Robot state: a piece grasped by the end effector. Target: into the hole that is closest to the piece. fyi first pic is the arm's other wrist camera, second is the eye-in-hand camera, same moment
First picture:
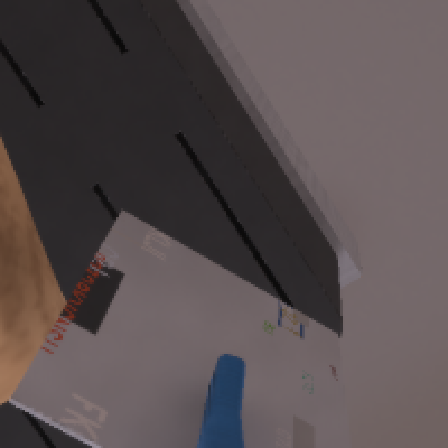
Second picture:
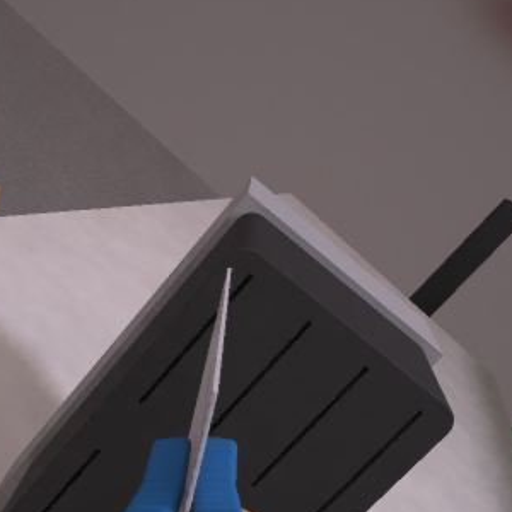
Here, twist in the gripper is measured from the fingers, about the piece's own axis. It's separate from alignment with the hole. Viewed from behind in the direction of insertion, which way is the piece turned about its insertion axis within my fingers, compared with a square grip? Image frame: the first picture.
Clockwise

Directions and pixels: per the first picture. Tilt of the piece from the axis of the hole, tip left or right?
Left

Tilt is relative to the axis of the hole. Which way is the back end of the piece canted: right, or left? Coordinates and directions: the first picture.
It's canted right.

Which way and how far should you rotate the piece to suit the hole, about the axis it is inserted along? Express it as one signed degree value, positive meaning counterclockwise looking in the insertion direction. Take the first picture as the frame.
-26.5°

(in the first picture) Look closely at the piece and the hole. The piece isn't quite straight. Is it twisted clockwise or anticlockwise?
anticlockwise

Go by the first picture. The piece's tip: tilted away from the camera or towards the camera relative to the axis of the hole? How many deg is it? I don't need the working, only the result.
Towards, 2.3°

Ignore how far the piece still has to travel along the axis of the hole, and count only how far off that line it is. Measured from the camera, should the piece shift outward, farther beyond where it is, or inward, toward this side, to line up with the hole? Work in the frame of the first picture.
Inward
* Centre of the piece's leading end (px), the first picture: (231, 274)
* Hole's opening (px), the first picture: (243, 235)
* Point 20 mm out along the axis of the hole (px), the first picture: (236, 259)
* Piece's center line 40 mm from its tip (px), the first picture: (218, 351)
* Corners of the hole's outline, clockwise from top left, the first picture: (177, 138), (182, 135), (307, 327), (301, 330)
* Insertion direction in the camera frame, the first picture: [0.03, -0.22, 0.97]
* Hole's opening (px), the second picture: (193, 341)
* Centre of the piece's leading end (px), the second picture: (208, 357)
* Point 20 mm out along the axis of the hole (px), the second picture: (185, 368)
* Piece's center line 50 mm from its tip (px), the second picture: (196, 437)
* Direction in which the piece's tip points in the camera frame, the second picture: [0.00, -0.27, 0.96]
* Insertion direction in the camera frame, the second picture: [0.04, -0.31, 0.95]
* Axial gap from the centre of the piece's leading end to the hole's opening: 13 mm
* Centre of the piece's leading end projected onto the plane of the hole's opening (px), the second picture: (212, 341)
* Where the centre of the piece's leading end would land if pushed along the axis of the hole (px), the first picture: (236, 257)

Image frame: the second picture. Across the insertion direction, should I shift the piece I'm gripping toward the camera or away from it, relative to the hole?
I should shift it away from the camera.

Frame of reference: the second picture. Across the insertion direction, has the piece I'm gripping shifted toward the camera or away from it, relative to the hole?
It has shifted toward the camera.
